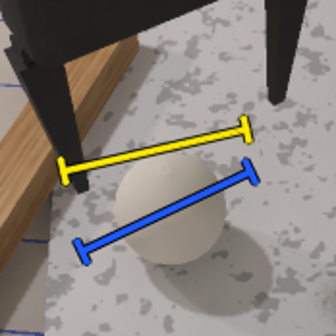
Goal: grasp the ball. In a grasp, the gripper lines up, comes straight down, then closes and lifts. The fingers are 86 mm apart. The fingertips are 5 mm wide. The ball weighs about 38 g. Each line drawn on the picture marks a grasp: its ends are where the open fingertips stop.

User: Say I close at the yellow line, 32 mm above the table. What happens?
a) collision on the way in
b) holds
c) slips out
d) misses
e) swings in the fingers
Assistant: d
